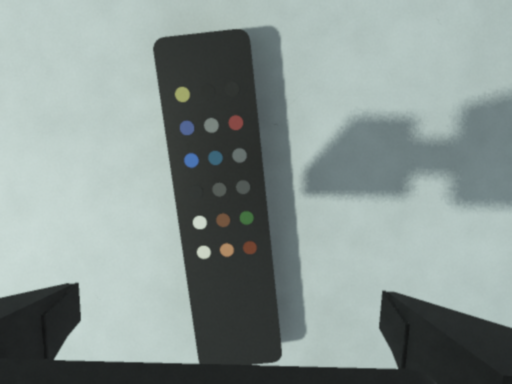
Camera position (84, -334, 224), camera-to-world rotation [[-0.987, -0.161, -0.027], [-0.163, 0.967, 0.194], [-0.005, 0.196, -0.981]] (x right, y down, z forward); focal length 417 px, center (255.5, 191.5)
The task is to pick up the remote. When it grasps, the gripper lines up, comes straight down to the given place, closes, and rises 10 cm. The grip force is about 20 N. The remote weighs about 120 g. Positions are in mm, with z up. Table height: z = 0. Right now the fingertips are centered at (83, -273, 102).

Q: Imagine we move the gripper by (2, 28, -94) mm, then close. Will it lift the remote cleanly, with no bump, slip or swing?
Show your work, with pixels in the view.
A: Open fingertips: (143, 270) and (315, 274)
Their height above the table: 7 mm
Way in: clear.
The fingers overlap it by 11 mm from their tips.
Width at the pads: 47 mm
Once gripped, the pads press on it about 5° from head-on.
Weight: about 120 g
Center of mass: (223, 208), 37 mm horizontally from the middle of where it's gripped
The pads can hold that.
Answer: Yes.

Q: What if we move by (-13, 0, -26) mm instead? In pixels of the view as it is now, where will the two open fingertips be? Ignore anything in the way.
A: (144, 276) and (395, 282)

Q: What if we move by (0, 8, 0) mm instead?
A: (78, 323) and (374, 330)
